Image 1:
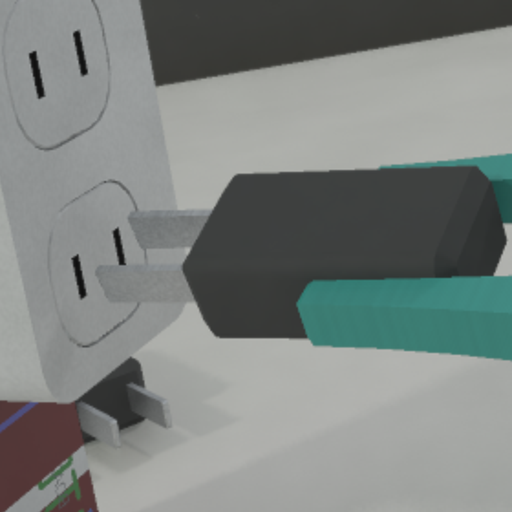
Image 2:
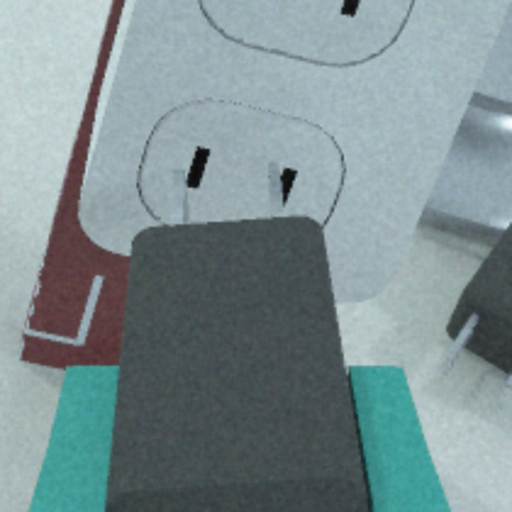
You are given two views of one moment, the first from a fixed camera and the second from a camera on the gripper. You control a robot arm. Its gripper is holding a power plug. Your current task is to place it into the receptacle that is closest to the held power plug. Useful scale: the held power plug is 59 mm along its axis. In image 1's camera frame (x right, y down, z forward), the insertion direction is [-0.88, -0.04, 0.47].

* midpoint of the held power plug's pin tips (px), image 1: [118, 256]
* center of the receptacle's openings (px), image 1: [99, 263]
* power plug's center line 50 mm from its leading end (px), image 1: [422, 253]
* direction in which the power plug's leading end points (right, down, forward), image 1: [-0.88, -0.04, 0.47]
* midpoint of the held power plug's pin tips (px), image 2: [227, 184]
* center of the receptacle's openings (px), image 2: [241, 178]
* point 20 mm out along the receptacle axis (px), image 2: [245, 269]
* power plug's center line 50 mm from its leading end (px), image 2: [237, 487]
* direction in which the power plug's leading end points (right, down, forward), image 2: [0.00, -0.39, 0.92]
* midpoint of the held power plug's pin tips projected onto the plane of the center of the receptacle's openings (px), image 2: [227, 162]
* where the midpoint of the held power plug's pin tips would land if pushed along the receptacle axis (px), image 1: [89, 256]
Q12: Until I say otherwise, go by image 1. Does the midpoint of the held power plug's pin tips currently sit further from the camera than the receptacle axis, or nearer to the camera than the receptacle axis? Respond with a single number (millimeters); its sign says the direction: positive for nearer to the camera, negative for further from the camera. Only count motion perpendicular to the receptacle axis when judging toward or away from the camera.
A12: +3.1
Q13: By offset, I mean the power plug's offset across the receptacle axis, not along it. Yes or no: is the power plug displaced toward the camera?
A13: Yes
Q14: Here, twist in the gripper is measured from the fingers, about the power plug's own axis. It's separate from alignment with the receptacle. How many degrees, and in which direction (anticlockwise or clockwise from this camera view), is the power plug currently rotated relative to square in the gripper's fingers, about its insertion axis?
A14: 5.1°, anticlockwise
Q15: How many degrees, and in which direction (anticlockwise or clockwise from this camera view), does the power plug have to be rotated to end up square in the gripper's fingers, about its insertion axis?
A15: 5.1°, clockwise
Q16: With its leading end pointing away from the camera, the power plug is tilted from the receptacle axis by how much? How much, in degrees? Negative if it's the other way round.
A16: 0.0
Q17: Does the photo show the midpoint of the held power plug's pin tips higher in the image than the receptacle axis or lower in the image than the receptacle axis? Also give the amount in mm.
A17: higher, 1.0 mm
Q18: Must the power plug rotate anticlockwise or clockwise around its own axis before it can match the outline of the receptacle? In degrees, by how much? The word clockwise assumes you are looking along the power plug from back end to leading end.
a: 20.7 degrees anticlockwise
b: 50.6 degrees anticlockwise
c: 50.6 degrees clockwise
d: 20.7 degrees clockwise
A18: d
